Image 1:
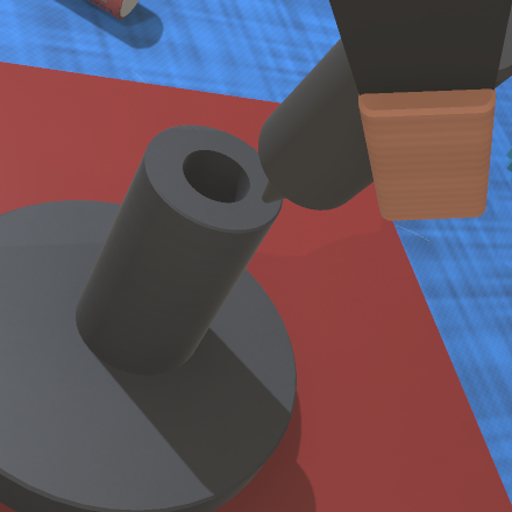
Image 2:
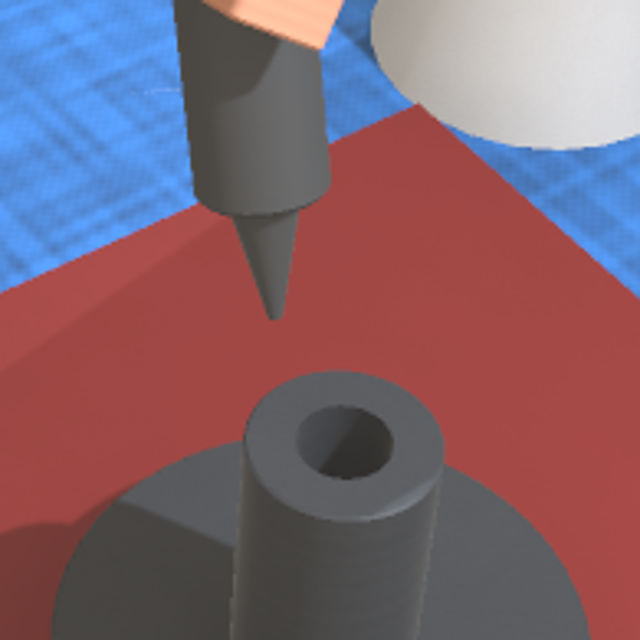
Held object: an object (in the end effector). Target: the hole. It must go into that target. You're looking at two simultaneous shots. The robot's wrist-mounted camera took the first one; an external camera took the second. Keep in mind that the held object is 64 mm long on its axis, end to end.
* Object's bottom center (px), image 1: [267, 197]
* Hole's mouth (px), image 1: [216, 176]
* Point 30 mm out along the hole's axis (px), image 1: [280, 55]
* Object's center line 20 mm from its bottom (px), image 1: [315, 153]
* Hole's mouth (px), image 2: [344, 442]
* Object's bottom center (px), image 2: [275, 316]
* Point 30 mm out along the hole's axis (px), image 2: [362, 280]
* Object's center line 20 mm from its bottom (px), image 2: [261, 176]
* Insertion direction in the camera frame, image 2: [-0.04, 0.71, 0.70]
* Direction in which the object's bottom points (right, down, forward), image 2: [0.10, 0.90, 0.42]
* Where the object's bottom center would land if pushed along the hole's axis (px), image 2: [270, 375]
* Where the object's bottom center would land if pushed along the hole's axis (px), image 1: [242, 239]
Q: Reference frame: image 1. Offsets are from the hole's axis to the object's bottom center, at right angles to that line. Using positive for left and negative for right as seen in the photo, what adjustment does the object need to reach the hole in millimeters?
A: +9.4 mm
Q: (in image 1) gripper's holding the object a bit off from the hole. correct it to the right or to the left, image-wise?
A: to the left
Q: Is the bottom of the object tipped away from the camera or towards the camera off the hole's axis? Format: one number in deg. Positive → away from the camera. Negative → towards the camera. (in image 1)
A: 20
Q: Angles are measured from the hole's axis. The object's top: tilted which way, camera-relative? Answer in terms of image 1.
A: Toward the camera.
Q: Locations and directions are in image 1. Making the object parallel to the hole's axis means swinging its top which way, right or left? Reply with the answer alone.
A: Left
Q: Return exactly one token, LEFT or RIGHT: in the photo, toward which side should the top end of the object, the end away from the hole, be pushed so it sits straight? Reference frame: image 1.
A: LEFT
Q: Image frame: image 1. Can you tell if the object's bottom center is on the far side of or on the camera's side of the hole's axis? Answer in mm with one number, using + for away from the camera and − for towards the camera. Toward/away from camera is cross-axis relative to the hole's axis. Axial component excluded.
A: -11.6
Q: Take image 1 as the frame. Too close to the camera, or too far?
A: Too close.
